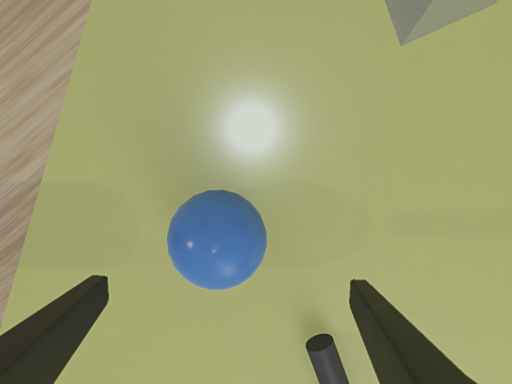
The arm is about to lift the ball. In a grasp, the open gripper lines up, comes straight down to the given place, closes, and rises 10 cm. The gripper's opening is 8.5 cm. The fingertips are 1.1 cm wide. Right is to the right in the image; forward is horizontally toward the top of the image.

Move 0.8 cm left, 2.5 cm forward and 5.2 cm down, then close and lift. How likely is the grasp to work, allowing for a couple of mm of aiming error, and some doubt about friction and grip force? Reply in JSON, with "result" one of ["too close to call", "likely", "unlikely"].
{"result": "unlikely"}

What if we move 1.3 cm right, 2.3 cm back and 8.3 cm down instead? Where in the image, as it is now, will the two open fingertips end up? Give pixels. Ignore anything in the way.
[187, 263] and [341, 265]

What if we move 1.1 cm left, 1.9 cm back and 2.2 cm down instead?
[104, 307] and [310, 311]
